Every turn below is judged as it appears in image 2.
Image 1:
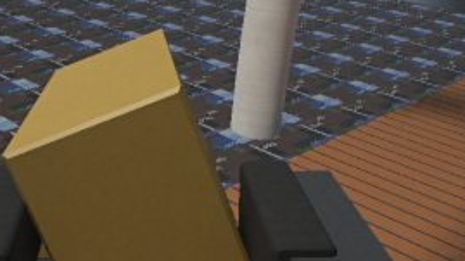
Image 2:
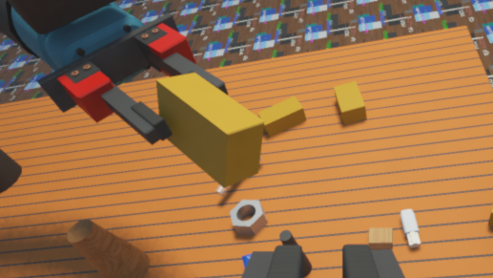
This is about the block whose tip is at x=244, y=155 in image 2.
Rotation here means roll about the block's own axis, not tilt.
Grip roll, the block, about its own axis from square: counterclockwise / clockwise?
clockwise
